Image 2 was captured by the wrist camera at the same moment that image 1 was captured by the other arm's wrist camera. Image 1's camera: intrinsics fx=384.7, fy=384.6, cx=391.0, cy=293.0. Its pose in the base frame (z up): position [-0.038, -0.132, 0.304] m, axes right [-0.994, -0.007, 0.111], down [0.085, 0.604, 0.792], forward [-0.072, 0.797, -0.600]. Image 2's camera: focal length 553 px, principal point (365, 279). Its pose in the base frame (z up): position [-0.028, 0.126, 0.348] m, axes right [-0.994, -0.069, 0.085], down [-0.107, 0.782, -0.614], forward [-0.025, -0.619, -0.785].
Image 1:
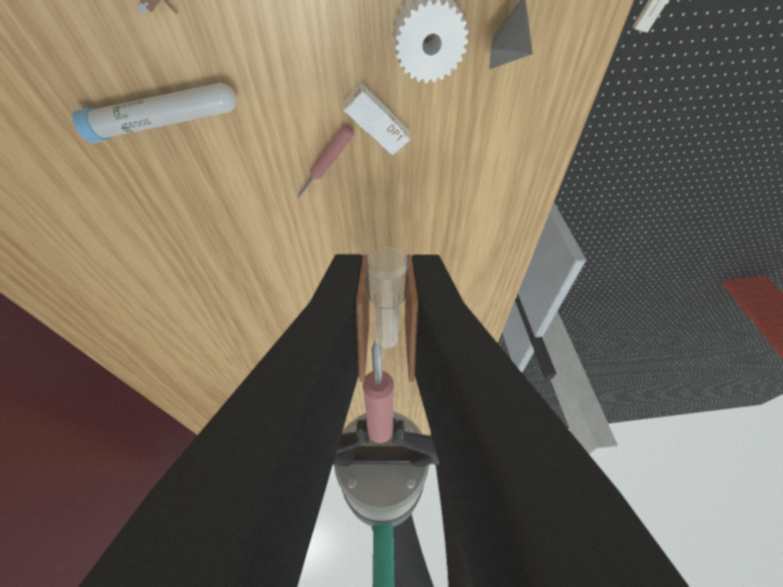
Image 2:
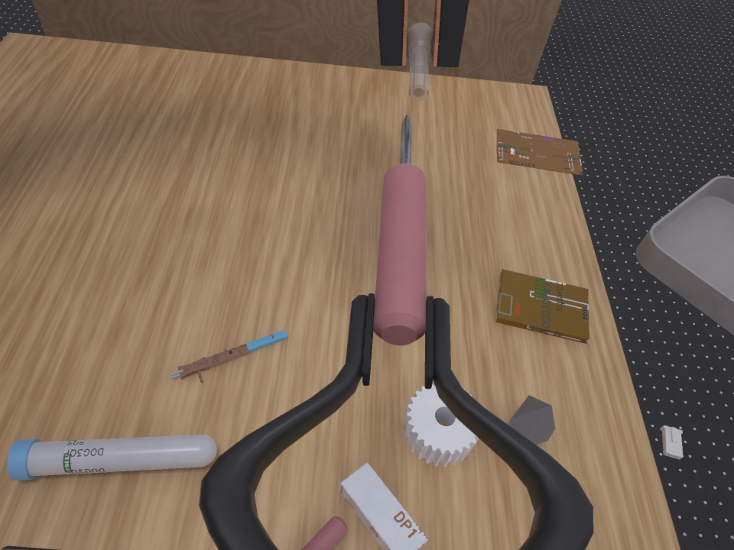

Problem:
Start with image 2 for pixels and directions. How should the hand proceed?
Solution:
Swing the held tool's tail end 3.2° away from the camera, pivoting on its leading end. Move the held tool 4 mm right and 3 mm towards the camera. Then push it straight in.
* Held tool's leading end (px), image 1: (376, 339)
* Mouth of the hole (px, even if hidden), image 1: (387, 338)
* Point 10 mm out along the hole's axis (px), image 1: (387, 354)
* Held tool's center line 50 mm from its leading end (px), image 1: (379, 403)
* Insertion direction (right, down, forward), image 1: [0.01, -0.58, -0.82]
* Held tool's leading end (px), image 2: (407, 115)
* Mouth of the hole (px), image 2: (418, 92)
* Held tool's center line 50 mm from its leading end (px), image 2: (403, 225)
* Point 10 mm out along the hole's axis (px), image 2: (418, 112)
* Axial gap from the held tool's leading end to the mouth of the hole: 7 mm
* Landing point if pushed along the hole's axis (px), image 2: (407, 102)
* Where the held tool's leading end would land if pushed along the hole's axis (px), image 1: (375, 328)

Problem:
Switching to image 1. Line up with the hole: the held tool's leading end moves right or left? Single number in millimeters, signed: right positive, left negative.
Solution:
3

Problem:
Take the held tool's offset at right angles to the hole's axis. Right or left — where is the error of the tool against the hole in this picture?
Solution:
Left
